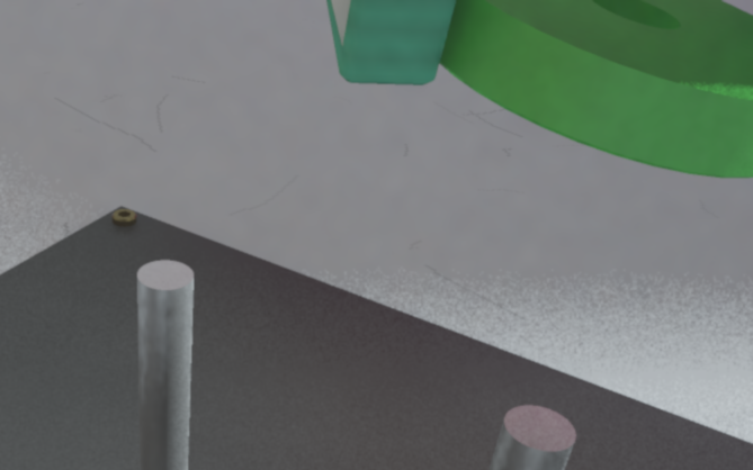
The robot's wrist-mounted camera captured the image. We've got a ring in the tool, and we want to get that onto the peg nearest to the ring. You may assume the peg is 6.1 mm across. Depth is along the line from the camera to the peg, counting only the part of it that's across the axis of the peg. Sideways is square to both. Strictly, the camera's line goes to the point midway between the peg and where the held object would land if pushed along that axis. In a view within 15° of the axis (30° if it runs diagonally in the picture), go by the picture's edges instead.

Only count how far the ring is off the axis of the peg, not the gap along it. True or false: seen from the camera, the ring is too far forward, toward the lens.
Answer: False
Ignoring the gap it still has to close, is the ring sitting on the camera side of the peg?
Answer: No
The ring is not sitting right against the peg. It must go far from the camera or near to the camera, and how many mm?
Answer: Near to the camera, by 6.8 mm.
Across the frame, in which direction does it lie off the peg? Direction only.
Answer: left
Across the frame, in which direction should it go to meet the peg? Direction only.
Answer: right
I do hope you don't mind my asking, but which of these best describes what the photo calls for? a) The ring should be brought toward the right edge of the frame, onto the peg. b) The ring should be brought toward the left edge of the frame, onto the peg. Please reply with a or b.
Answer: a
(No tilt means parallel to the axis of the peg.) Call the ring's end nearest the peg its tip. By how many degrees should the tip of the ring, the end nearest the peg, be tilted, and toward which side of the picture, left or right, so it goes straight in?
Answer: 11° to the right
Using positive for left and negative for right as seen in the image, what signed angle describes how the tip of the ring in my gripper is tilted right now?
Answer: 11°
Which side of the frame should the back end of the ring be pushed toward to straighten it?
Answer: Left
